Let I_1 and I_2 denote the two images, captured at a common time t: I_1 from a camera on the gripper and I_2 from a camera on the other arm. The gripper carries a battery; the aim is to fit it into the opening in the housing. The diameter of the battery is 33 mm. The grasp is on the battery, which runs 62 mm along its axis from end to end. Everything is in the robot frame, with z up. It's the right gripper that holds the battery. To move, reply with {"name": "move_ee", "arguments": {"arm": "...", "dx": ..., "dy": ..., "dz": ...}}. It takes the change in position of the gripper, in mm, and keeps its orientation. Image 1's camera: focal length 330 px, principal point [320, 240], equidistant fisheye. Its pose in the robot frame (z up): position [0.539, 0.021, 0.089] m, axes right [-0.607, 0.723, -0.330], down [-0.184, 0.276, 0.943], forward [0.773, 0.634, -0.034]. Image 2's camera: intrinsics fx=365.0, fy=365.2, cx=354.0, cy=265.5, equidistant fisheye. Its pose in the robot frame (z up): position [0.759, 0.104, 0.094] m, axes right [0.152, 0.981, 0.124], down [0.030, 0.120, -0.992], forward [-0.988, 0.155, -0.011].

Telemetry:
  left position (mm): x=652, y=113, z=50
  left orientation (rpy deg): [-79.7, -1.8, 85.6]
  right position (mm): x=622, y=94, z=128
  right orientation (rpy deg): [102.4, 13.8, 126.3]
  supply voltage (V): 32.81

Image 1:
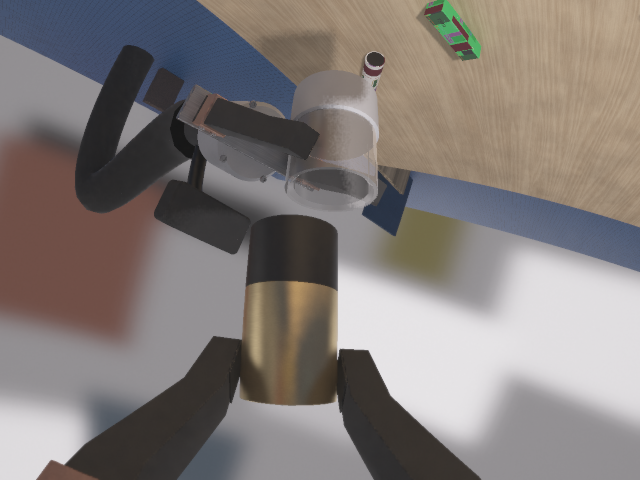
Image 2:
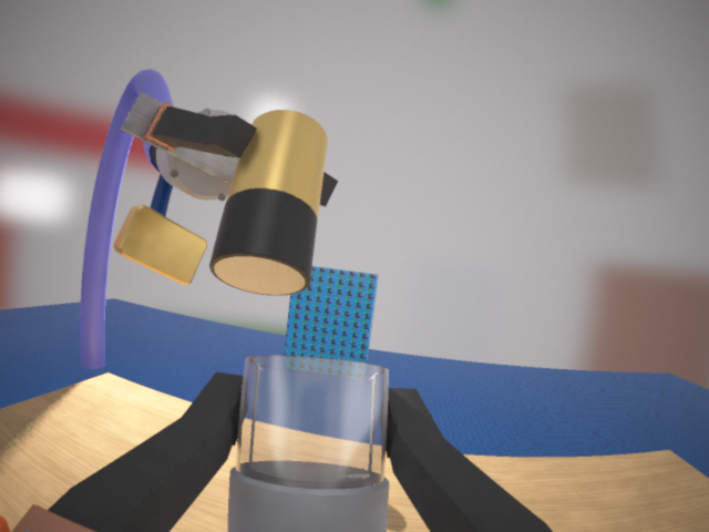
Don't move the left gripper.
{"name": "move_ee", "arguments": {"arm": "left", "dx": 0, "dy": 0, "dz": 0}}
